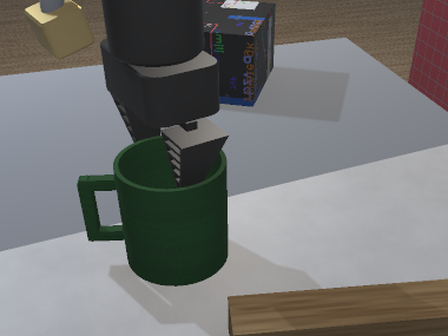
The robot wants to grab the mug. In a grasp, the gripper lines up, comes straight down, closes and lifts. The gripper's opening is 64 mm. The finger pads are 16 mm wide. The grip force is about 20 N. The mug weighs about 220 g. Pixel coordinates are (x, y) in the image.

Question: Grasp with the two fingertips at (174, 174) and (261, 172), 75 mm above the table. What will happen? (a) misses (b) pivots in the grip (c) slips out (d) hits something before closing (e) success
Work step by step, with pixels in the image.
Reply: Way in: clear.
The fingers overlap it by 10 mm from their tips.
Width at the pads: 4 mm
Once gripped, the pads press on it about 5° from head-on.
Weight: about 220 g
Center of mass: (167, 217), 45 mm horizontally from the middle of where it's gripped
The pads can hold that.
Answer: e
